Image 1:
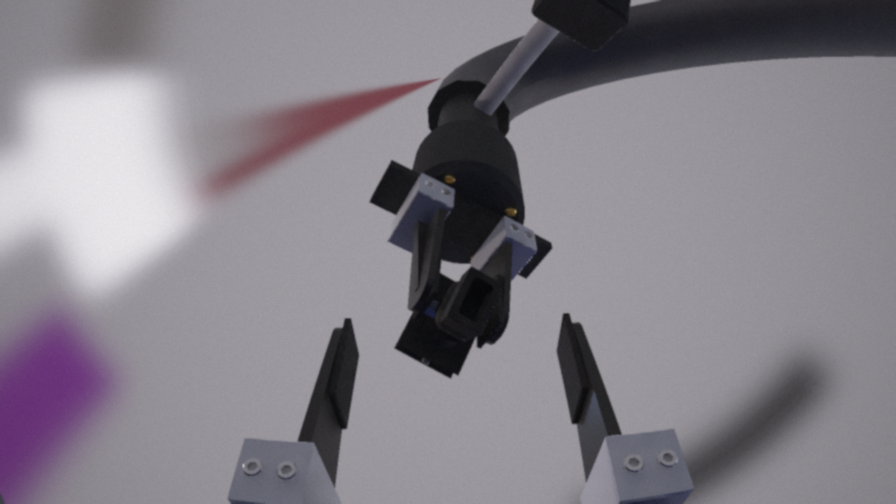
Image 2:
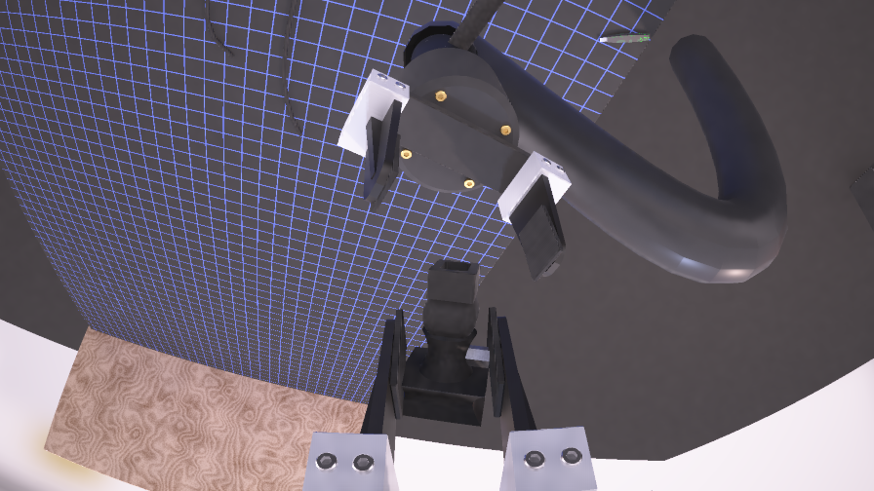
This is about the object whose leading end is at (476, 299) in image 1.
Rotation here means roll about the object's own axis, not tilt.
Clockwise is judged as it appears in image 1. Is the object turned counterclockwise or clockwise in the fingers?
Clockwise
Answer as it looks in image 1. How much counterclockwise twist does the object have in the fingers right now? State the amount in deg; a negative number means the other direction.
-8
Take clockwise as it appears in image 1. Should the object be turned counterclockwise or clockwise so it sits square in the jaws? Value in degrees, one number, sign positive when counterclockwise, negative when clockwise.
8
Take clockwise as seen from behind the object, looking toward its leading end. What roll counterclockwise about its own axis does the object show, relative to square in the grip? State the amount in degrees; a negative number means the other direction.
8
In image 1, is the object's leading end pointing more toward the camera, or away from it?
Toward
